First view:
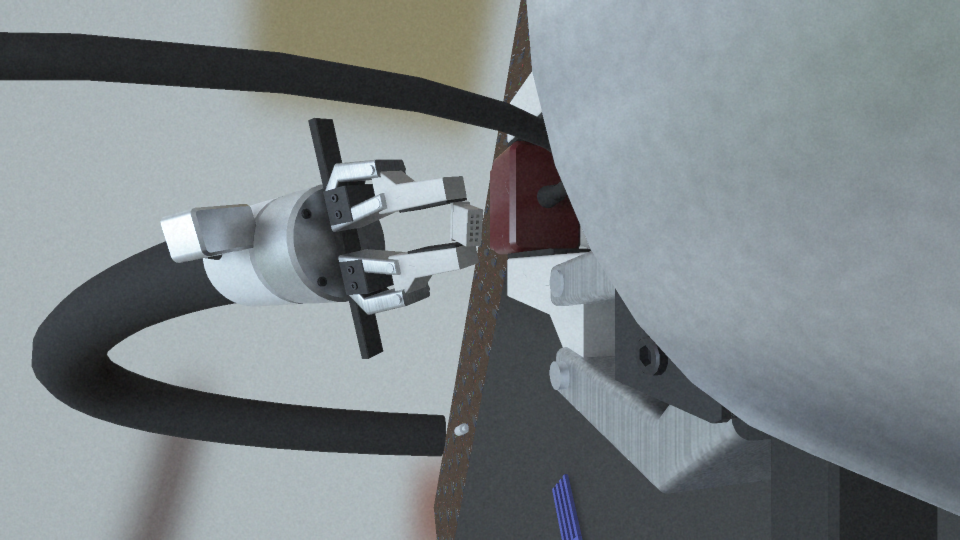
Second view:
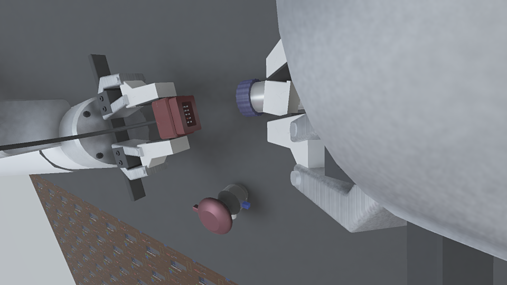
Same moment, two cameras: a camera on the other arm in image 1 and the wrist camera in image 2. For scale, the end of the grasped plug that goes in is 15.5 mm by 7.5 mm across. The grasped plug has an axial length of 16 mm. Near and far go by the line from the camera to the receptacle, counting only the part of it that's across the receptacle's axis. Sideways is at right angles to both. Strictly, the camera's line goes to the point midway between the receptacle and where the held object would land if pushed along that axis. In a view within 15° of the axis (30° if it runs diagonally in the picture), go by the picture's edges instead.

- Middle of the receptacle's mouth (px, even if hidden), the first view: (514, 210)
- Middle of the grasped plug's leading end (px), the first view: (474, 228)
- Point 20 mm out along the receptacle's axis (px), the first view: (495, 218)
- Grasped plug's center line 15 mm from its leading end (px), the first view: (459, 221)
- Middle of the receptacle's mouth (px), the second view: (189, 113)
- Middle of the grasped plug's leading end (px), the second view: (268, 96)
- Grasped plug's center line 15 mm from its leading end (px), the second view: (292, 100)
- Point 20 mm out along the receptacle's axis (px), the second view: (211, 108)
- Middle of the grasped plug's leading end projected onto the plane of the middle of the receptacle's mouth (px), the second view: (191, 113)
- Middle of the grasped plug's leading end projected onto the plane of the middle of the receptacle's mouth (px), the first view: (520, 209)
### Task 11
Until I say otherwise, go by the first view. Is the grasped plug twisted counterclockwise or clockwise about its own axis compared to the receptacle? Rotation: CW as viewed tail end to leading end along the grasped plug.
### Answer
Clockwise
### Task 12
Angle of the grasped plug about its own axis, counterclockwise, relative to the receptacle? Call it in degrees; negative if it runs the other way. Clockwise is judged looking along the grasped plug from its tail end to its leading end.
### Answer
-3.1
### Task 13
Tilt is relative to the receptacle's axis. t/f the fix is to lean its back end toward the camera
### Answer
false
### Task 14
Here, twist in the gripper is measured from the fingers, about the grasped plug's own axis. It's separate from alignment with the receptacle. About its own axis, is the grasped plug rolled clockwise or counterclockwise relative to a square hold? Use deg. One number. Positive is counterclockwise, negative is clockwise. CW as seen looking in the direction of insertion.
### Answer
7.9
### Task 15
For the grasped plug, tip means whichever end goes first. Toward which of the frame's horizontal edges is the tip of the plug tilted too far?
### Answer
Toward the bottom edge
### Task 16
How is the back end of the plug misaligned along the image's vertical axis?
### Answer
Tilted up
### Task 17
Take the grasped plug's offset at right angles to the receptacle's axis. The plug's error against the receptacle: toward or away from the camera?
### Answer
Away
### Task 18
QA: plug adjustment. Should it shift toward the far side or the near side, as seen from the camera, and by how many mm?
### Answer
Near side, 1.7 mm
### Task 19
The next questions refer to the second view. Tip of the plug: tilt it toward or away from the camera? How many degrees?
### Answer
Toward, 15.0°
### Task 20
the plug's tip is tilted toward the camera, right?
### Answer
no
